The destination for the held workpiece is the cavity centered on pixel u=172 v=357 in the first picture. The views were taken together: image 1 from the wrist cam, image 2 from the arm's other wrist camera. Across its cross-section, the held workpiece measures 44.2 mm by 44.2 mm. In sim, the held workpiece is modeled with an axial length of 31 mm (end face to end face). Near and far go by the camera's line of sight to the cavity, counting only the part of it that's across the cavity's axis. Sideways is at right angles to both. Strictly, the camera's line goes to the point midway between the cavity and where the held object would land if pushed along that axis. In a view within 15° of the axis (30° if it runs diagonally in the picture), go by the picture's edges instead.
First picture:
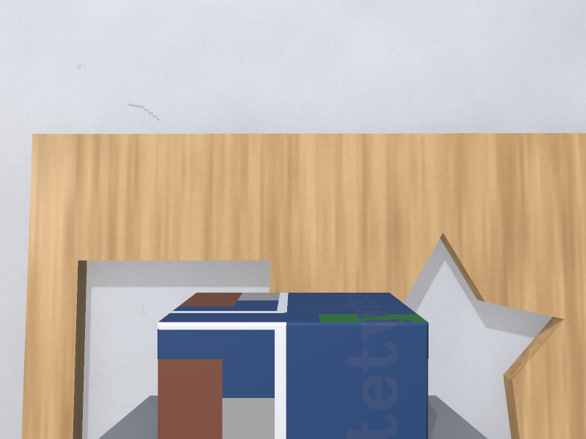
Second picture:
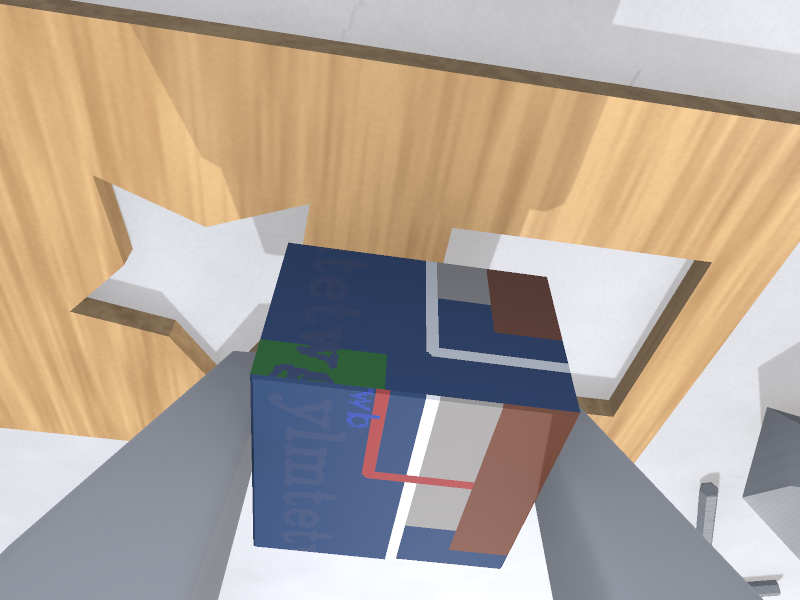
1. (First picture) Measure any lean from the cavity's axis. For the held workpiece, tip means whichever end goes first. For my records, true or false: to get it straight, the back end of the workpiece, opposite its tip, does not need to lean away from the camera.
True
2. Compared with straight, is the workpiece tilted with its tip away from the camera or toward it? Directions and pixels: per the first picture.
It's tilted with its tip toward the camera.
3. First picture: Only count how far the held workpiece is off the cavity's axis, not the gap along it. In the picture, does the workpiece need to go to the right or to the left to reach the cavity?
It needs to go to the left.
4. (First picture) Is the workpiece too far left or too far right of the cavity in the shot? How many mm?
Right, 29.4 mm
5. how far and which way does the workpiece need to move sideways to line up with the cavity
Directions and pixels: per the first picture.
29.4 mm left
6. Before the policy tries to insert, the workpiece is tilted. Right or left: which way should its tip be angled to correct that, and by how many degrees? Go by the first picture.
Right, 2 degrees
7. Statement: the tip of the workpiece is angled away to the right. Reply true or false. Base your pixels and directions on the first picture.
false
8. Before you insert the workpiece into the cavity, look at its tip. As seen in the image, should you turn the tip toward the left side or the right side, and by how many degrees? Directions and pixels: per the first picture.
The right side, 2 degrees
